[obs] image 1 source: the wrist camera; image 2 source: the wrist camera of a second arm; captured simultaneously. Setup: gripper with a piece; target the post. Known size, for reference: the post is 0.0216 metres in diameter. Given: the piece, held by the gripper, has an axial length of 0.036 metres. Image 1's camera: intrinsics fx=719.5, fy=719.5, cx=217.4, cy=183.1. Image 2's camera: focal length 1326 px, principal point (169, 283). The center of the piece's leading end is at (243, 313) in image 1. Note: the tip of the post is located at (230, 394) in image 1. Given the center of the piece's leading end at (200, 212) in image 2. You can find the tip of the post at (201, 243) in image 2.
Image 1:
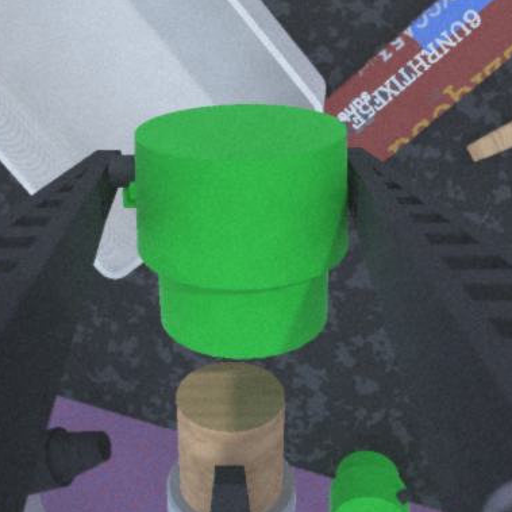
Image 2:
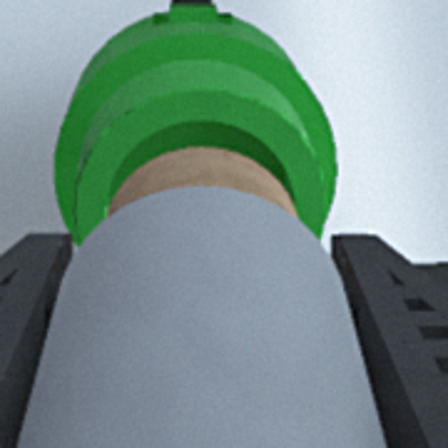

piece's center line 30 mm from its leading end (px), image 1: (240, 162)
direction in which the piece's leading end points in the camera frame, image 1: [0.03, 0.94, 0.33]
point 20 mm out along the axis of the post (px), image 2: (201, 188)
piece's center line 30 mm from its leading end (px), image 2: (191, 143)
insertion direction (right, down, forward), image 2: [-0.02, 0.37, -0.93]
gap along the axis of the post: 18.7 mm
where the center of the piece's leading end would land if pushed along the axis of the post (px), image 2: (200, 266)
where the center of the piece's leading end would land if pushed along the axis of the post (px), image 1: (243, 393)

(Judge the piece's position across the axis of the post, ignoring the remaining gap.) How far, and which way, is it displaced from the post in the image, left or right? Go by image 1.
2.7 mm right

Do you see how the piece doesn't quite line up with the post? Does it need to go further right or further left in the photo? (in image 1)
It needs to go further left.

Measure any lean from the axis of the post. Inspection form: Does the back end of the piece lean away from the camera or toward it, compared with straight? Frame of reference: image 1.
The back end leans 2.5° away from the camera.

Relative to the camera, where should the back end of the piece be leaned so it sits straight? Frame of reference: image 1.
Toward the camera

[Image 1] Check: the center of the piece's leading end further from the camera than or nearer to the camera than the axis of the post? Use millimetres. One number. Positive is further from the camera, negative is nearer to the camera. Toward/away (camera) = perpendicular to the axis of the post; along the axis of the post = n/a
0.1
